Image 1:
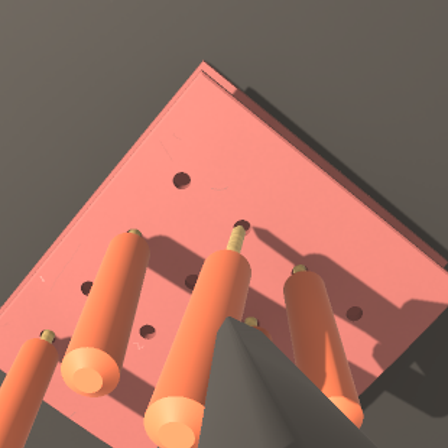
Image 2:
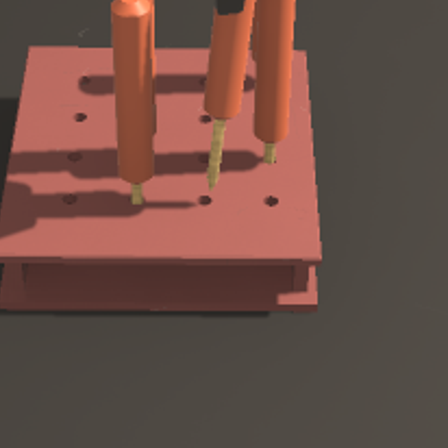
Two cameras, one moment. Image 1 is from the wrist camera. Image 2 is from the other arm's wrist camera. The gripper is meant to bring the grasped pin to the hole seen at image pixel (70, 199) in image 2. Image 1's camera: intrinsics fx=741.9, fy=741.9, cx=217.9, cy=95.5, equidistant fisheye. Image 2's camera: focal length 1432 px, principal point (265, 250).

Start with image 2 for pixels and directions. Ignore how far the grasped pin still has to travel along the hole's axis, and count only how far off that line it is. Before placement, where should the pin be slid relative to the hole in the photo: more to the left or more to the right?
It should be slid more to the left.
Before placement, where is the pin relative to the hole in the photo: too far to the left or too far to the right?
It's too far to the right.
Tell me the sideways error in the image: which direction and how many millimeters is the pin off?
Right, 29.1 mm
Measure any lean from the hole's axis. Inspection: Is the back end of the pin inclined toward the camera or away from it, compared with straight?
The back end is inclined 4° away from the camera.
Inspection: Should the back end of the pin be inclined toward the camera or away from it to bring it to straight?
The back end should be inclined 4° toward the camera.
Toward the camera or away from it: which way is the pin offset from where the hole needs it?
Toward
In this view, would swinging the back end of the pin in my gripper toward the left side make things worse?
No
